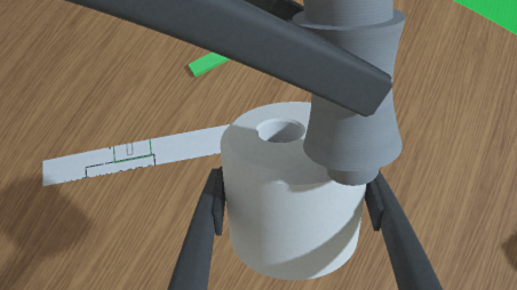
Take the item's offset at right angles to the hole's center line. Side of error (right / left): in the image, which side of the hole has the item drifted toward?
Right

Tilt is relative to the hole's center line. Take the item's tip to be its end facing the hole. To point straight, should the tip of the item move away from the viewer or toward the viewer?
away

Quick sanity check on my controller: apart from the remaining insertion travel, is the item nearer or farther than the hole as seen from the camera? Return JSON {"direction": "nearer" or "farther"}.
{"direction": "nearer"}

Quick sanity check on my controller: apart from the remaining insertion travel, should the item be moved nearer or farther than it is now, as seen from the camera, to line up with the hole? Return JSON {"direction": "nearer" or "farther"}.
{"direction": "farther"}

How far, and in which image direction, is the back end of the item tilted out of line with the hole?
4.5° to the left

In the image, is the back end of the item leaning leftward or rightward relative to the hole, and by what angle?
Leftward, 4.5°

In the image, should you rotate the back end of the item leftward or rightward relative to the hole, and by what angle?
Rightward, 4.5°
